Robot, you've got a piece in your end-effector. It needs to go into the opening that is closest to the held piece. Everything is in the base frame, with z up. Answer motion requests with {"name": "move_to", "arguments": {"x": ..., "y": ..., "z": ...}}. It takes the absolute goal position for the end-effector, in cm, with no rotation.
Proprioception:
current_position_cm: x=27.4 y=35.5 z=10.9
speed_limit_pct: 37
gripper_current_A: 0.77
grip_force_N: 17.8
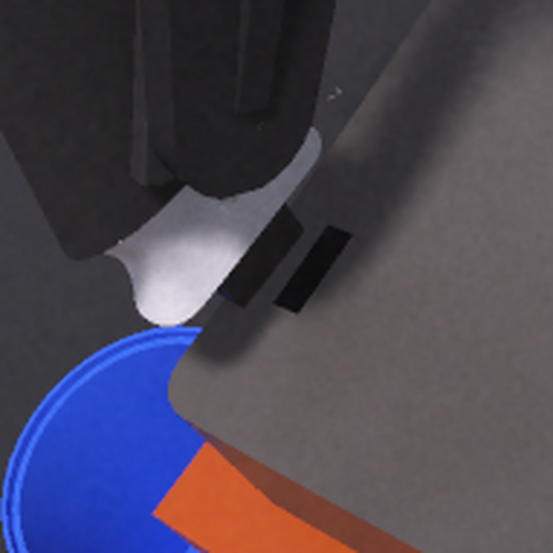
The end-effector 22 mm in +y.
{"name": "move_to", "arguments": {"x": 27.4, "y": 37.7, "z": 10.9}}
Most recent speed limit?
37%
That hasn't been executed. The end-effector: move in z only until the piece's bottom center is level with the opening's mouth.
{"name": "move_to", "arguments": {"x": 27.4, "y": 35.5, "z": 10.2}}
